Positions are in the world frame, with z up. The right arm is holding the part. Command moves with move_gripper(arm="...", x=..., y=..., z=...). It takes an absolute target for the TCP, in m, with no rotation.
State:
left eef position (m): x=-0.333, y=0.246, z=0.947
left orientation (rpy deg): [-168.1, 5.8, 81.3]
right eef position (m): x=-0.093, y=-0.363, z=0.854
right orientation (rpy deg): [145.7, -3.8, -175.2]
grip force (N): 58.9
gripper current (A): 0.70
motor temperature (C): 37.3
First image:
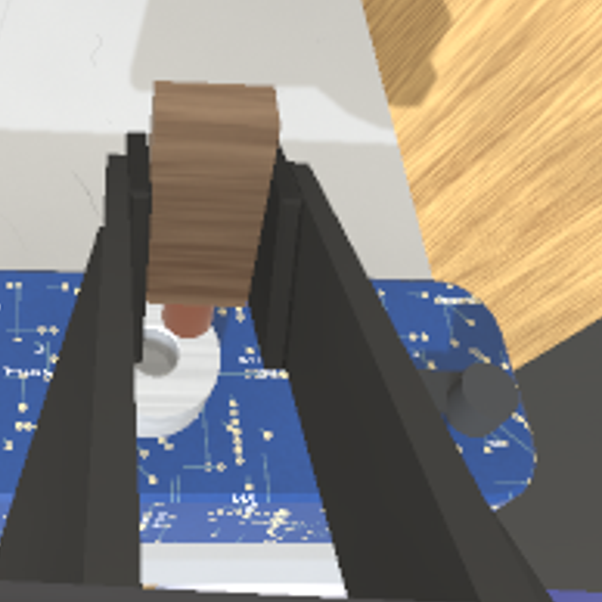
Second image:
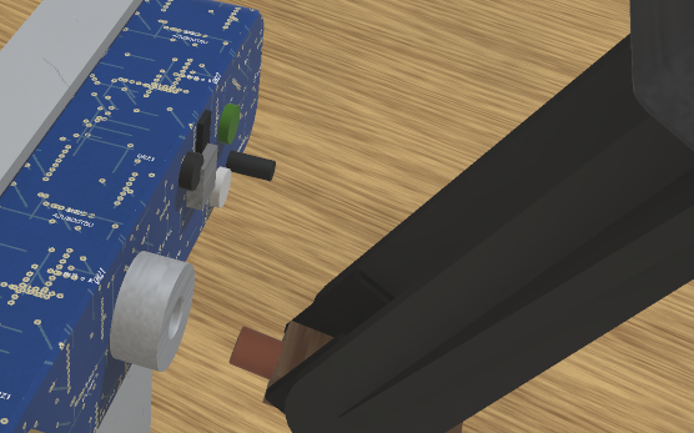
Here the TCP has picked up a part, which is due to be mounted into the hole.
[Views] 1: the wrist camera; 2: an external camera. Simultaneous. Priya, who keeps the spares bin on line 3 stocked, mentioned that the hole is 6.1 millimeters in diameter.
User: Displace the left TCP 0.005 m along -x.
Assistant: move_gripper(arm="left", x=-0.338, y=0.246, z=0.947)
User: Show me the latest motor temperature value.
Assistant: 37.3 C
